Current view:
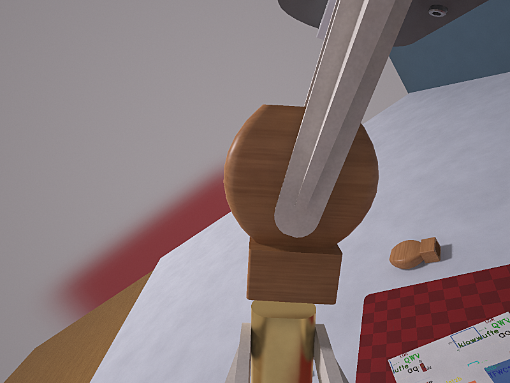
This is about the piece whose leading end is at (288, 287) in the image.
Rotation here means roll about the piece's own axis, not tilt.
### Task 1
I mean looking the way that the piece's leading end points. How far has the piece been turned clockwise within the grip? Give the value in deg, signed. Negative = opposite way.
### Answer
-5.5
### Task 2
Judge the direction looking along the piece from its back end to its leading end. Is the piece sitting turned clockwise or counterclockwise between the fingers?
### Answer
Counterclockwise
